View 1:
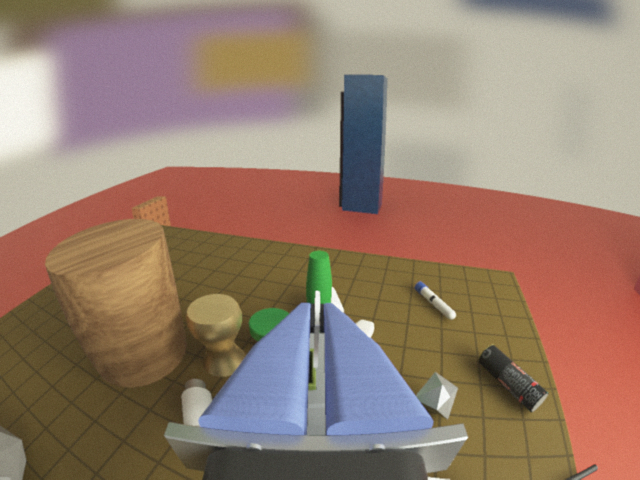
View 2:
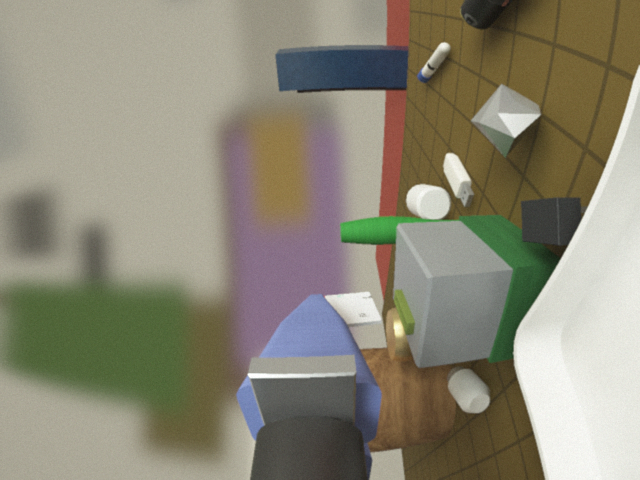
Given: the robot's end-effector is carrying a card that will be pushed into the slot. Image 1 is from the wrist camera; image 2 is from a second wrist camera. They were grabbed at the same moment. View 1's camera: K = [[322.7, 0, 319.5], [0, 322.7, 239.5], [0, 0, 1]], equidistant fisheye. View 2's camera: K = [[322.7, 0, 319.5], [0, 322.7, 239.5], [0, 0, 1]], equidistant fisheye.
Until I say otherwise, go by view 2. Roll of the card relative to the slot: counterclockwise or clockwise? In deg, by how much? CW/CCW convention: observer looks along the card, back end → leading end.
clockwise, 2°
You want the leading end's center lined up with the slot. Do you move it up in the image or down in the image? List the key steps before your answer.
Leading end at (375, 306), slot at (399, 311)
Gap along the axis ≈ 12.8 mm
Pushed straight in, it lands at (400, 304)
Its miss has a component of 6.2 px up in the image
Scale that way ≈ 1.99 px/mm
Offset = 6.2 / 1.99 = 3.1 mm
So: down
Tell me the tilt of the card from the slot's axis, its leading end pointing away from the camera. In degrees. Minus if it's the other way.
+6
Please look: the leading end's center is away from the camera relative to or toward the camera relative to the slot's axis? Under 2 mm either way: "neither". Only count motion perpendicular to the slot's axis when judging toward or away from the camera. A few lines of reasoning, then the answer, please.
View 2: leading end at (375, 306), slot at (399, 311)
View 1: leading end at (315, 350), slot at (308, 365)
Let g be the gap along the axis, d the offset away from view 2's camera, and s the offset downward in view 2
s ≈ -3.1 mm
In view 2 it looks 11.9 mm out along the axis: 0.98 g + 0.21 d = 11.9
In view 1 it looks 4.1 mm across the axis (right is positive): -0.57 d - 0.82 s = 4.1
Solving: g = 12.7 mm, d = -2.7 mm
So: toward
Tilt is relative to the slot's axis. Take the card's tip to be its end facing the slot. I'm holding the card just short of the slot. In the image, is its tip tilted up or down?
Up
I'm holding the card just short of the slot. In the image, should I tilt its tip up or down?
Down
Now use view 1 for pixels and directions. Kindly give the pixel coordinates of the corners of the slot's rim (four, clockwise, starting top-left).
(305, 350), (311, 350), (312, 382), (305, 382)
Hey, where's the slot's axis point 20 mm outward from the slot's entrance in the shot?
(307, 340)
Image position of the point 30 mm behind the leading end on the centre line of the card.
(317, 310)
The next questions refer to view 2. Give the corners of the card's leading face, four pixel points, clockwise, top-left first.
(369, 291), (381, 320), (381, 323), (369, 295)
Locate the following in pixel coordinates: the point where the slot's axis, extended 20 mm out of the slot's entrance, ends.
(360, 314)
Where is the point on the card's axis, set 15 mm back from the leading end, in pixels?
(345, 309)
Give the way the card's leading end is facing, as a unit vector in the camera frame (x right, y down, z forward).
[0.99, -0.07, 0.10]
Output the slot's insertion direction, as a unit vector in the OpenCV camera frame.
[1.00, -0.05, -0.02]
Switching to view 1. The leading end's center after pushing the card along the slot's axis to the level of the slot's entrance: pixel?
(315, 366)
